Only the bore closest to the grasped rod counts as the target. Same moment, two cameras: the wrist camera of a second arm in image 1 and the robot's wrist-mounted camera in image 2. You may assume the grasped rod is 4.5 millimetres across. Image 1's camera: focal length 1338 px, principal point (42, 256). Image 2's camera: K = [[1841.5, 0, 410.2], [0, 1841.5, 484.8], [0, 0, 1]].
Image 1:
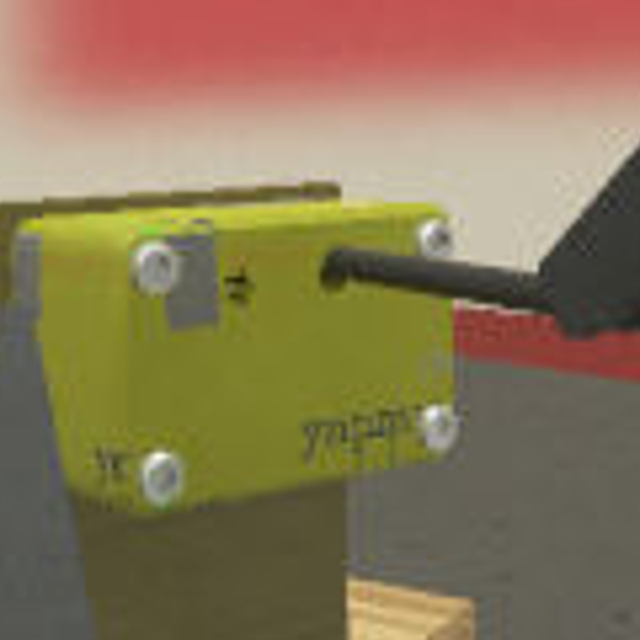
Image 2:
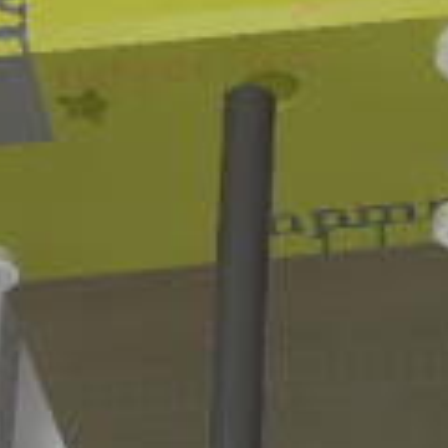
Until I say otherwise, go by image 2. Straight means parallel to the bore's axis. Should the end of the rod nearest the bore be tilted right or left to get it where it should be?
left
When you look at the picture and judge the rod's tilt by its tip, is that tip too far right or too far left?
The tip is too far right.
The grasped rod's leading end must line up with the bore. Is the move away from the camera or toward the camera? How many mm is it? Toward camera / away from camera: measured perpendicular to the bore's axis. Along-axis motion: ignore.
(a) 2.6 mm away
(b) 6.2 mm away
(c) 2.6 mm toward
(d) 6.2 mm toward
a
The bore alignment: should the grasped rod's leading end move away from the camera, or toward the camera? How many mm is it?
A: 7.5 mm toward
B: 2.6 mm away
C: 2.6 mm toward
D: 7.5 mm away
B
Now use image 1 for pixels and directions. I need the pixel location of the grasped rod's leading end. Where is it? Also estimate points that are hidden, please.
(337, 262)
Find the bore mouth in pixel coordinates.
(334, 278)
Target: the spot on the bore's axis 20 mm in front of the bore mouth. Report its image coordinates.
(442, 290)
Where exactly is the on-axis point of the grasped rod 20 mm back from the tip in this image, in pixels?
(434, 277)
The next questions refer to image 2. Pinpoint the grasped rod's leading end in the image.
(249, 100)
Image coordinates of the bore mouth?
(270, 90)
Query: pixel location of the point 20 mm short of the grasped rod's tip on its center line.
(241, 305)
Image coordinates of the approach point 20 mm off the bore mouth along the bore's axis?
(289, 286)
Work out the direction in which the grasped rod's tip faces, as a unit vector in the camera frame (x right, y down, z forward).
[0.00, -0.91, 0.40]
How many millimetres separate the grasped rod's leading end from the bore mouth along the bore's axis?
2.8 mm
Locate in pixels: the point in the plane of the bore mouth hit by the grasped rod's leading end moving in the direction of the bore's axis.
(247, 73)
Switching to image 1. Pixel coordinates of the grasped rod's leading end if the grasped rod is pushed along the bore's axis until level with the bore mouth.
(324, 260)
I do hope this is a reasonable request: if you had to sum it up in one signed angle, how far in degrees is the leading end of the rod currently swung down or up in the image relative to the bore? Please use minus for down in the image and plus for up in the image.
+2°
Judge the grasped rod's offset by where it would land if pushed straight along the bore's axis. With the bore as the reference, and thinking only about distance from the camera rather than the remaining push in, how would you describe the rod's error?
Closer to the camera than the target
